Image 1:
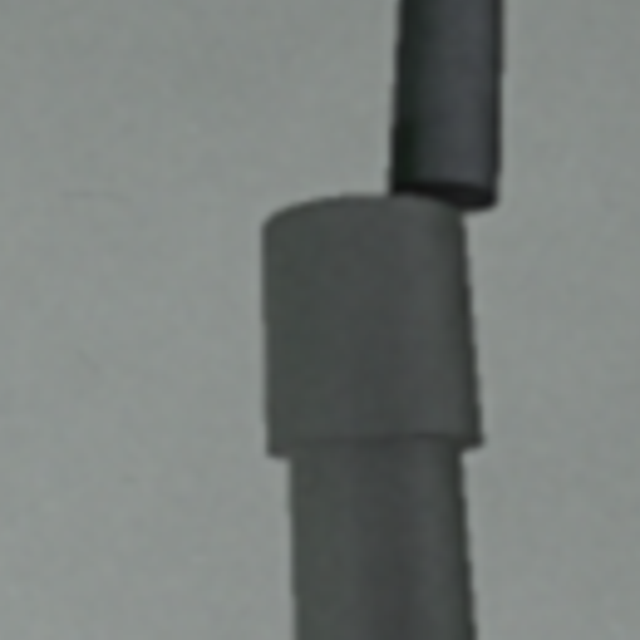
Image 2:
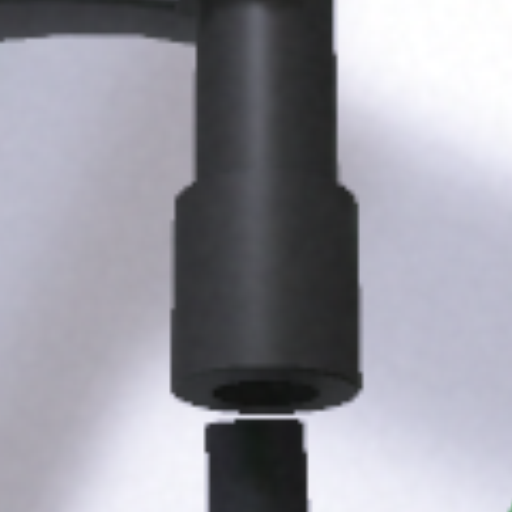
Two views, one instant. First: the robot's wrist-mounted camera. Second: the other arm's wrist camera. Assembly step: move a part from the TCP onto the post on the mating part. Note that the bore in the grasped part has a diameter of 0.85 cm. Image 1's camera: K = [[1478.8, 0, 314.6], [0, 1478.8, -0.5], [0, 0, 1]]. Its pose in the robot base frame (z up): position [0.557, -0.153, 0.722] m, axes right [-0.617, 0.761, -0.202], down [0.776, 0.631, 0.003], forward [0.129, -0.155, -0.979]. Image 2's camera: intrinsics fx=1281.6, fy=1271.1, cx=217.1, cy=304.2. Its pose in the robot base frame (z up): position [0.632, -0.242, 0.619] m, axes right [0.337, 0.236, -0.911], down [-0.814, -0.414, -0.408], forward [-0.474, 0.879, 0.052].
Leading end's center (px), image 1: (362, 222)
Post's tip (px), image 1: (442, 198)
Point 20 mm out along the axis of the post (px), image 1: (430, 490)
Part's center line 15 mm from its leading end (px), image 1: (374, 437)
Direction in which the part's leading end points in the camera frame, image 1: [-0.04, -0.91, 0.41]
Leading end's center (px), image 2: (265, 393)
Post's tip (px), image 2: (254, 424)
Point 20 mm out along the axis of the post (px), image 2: (246, 190)
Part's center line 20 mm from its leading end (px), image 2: (265, 159)
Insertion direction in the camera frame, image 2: [0.03, 0.98, -0.20]
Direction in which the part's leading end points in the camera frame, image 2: [-0.01, 0.95, -0.31]
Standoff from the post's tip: 2 mm
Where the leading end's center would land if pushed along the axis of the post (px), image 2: (266, 415)
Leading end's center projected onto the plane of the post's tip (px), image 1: (364, 199)
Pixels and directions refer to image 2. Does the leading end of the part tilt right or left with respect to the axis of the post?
Left
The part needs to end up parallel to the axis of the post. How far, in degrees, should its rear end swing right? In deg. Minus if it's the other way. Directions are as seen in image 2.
-2
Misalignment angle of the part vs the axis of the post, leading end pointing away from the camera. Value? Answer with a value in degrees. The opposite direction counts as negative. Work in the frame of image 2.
-6
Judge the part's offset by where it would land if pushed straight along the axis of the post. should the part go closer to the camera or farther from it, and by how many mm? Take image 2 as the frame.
farther from the camera, 6 mm
